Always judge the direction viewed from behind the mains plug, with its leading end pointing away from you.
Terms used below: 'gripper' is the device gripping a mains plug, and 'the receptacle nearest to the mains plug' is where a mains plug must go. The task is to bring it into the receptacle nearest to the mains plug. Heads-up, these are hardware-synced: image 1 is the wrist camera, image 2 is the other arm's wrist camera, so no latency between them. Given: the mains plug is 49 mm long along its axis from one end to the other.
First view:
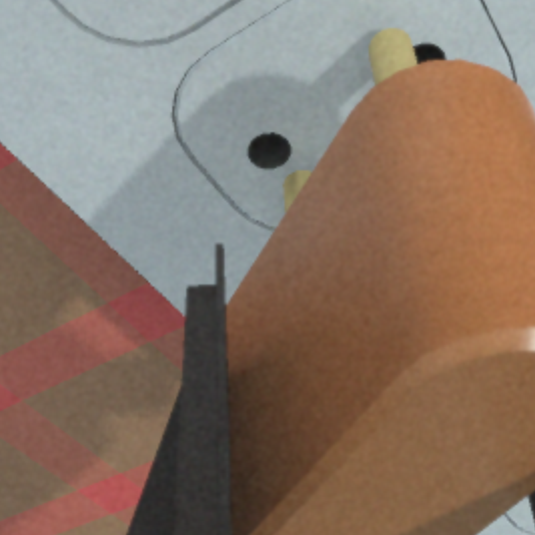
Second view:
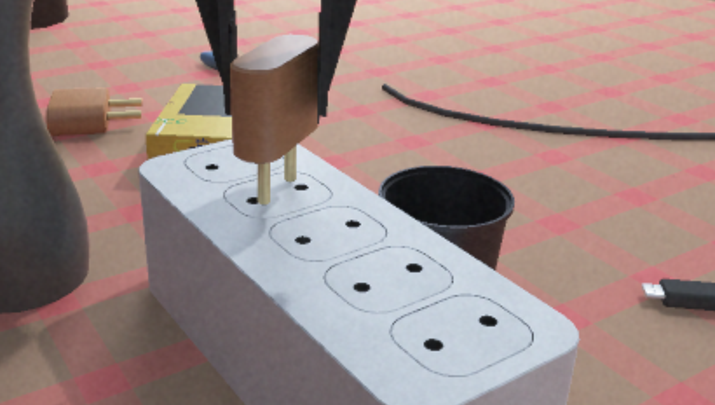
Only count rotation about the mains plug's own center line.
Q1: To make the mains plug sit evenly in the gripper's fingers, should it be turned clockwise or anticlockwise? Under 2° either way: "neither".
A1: anticlockwise

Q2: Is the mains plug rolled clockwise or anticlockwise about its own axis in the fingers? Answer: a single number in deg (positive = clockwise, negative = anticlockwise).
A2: 26
